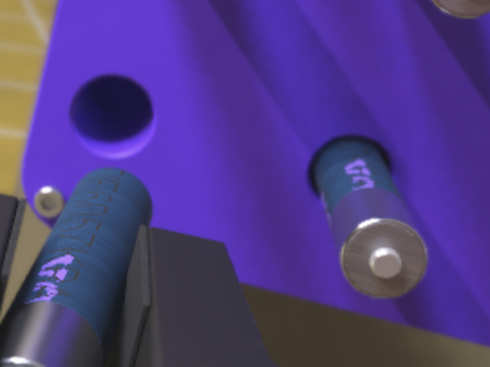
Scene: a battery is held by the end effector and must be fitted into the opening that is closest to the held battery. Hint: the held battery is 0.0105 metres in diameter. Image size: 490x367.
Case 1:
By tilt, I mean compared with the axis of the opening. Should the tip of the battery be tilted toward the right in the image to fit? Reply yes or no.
no

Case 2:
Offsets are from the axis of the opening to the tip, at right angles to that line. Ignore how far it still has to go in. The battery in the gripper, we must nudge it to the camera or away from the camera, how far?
To the camera, 3.0 mm.

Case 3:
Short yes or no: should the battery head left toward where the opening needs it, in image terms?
Yes

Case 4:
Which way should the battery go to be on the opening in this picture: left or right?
left

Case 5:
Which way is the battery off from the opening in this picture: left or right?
right
